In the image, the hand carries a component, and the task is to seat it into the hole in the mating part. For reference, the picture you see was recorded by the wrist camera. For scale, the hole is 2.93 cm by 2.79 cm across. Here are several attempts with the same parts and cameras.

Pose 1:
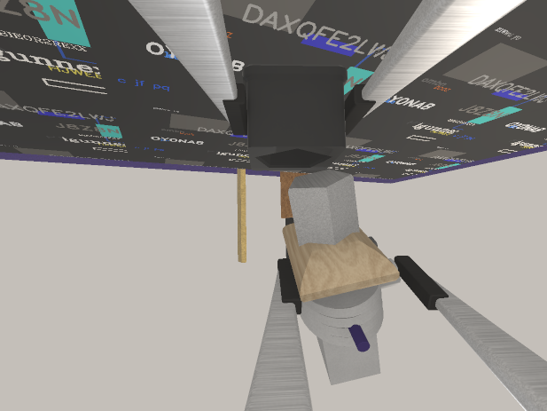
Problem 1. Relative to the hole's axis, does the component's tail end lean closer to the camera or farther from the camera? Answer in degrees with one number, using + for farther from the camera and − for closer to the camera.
27
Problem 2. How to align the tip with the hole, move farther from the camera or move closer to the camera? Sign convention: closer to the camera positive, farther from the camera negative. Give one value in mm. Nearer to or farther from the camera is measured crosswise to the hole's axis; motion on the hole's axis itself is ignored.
-2
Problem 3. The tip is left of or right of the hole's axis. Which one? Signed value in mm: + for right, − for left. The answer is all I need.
10
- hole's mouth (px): [292, 160]
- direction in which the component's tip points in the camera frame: [-0.20, -0.91, -0.36]

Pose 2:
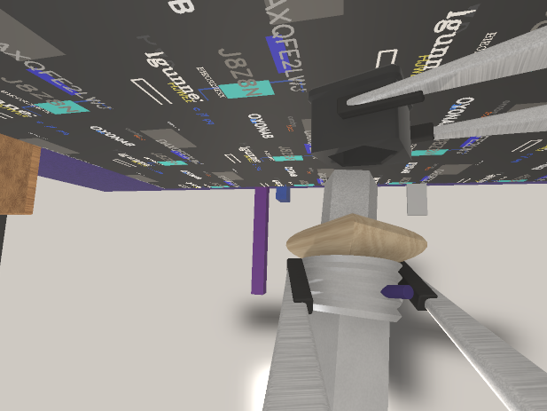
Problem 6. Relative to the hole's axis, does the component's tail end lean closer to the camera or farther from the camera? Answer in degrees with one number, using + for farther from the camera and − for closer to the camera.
-11
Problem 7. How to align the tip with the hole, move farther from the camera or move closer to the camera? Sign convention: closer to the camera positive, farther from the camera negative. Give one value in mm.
11
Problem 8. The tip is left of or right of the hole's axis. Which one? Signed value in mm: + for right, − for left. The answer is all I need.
-6
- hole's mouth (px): [362, 157]
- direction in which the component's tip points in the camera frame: [0.13, -0.95, 0.29]

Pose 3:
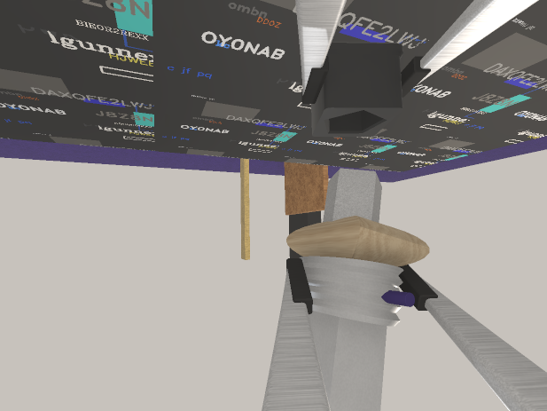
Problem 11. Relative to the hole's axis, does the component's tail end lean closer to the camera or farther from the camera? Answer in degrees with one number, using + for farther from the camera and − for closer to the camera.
-12
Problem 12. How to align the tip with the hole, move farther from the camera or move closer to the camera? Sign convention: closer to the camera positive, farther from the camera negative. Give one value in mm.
-1
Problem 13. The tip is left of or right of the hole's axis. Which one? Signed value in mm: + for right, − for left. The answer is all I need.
0
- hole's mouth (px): [352, 124]
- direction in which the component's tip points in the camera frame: [0.17, -0.95, 0.24]

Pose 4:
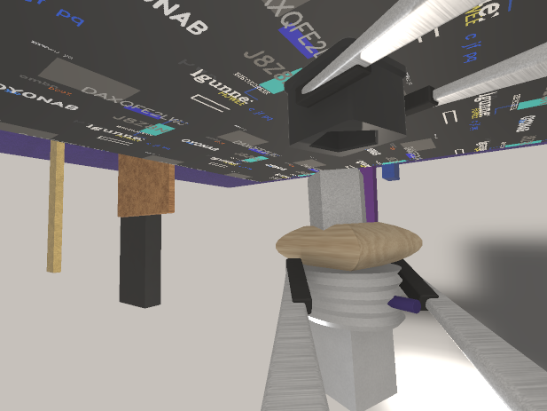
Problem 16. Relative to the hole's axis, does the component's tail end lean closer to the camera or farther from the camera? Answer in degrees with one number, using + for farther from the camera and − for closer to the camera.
1
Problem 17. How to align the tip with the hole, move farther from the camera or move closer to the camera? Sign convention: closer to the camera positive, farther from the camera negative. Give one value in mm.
10
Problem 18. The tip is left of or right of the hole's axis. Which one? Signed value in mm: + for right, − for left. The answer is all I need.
-5
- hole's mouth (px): [345, 141]
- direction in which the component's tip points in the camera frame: [-0.06, -1.00, 0.05]

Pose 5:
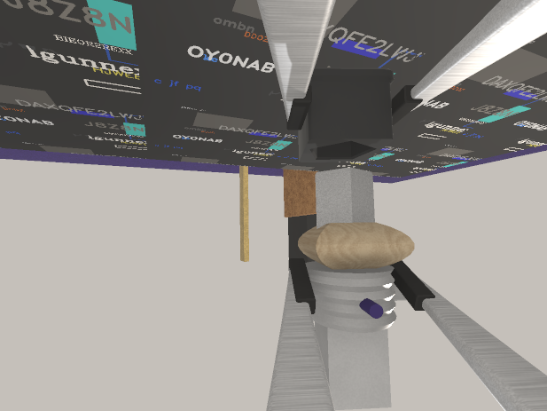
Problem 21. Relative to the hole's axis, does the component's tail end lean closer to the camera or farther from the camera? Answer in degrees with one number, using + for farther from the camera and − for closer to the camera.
0
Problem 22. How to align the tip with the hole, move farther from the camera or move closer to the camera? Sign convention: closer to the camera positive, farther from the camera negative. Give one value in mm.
0
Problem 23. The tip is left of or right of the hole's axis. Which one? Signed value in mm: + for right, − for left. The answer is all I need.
0
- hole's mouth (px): [340, 152]
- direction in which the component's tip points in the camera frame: [-0.02, -1.00, 0.08]
